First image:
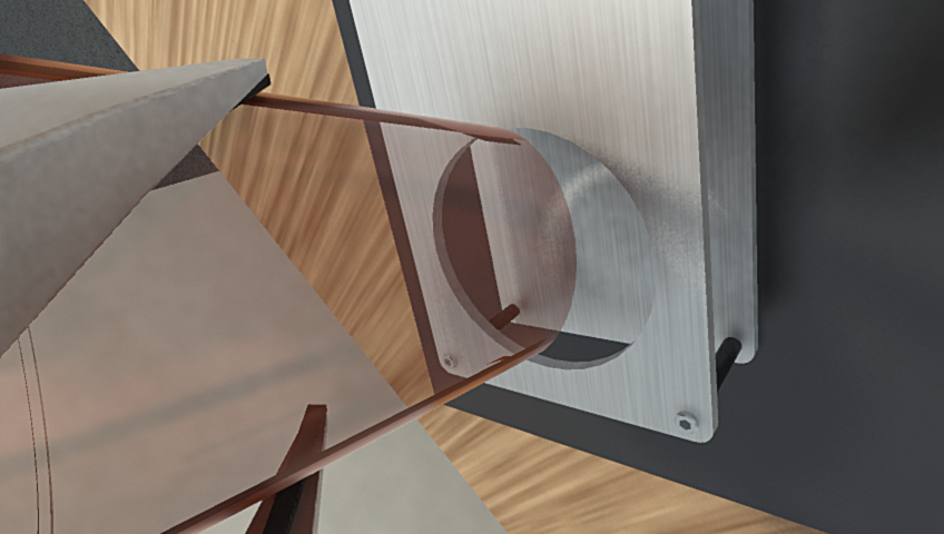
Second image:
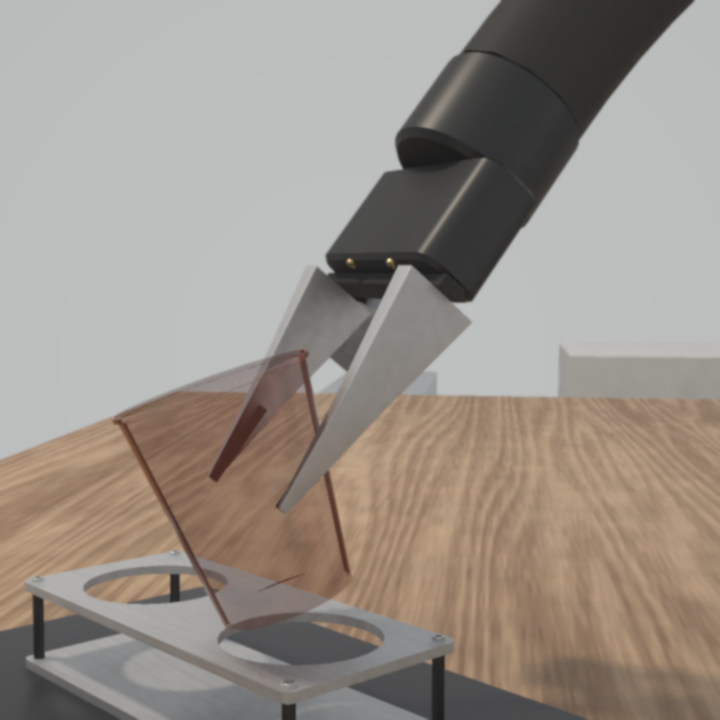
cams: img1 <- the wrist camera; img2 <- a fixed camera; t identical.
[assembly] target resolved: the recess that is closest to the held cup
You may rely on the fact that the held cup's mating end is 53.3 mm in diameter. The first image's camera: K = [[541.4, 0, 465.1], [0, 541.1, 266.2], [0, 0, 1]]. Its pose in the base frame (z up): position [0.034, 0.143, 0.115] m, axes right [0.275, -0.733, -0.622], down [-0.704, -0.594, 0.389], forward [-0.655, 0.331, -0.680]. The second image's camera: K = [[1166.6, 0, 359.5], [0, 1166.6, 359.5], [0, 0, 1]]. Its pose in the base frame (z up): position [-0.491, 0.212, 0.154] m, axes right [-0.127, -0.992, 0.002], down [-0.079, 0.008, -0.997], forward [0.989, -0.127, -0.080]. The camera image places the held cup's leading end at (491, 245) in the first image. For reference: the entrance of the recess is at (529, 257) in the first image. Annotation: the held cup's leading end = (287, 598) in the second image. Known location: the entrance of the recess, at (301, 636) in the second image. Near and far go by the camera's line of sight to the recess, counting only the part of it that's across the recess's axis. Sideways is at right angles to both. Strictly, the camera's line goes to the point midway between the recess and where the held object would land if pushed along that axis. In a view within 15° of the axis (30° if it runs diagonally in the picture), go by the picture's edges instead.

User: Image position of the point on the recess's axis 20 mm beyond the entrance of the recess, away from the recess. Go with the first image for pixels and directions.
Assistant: (481, 290)

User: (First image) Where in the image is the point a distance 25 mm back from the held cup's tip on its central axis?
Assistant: (394, 262)

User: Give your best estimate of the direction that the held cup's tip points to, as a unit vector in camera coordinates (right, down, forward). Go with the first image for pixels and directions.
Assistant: [0.82, -0.16, 0.55]

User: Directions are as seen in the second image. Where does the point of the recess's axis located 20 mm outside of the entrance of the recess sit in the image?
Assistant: (301, 586)

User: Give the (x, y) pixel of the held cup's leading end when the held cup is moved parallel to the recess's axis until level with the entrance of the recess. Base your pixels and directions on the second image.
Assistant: (287, 632)

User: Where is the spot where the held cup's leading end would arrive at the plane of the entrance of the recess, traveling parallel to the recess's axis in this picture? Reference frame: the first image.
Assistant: (523, 226)

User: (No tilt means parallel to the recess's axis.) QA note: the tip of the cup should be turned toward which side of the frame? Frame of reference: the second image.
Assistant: Left

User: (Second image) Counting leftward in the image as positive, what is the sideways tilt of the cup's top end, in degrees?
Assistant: 19°

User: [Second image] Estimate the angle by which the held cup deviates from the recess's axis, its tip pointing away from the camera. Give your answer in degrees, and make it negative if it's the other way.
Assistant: 0

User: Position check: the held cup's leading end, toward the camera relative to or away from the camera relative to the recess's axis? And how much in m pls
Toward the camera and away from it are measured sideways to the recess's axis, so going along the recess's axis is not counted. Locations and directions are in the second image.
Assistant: 0.0063 m away

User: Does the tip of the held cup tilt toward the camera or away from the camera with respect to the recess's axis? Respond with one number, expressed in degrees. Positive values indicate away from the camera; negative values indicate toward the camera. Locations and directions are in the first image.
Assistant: -7

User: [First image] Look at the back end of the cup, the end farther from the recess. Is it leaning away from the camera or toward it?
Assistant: Away
